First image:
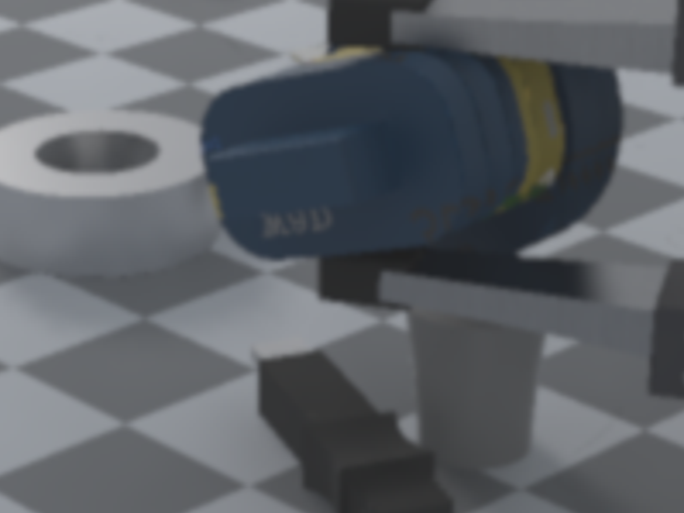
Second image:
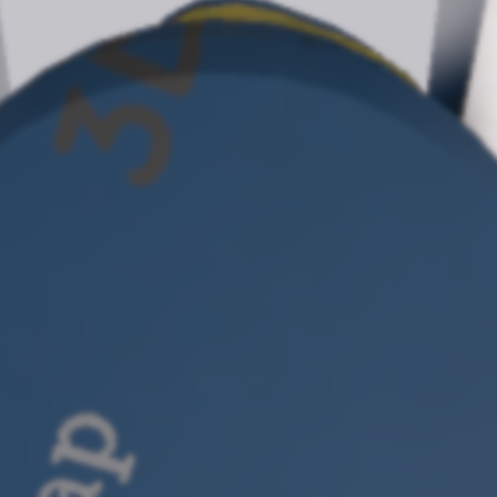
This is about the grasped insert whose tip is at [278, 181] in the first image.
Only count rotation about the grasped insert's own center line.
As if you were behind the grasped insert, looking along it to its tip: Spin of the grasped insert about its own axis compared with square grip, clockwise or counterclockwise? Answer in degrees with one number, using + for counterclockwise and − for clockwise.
-19
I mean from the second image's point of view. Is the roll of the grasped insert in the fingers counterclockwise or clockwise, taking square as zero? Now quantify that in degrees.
Clockwise, 19 degrees
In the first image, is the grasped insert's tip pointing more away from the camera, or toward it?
Toward
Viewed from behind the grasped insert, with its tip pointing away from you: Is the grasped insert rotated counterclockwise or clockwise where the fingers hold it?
Clockwise
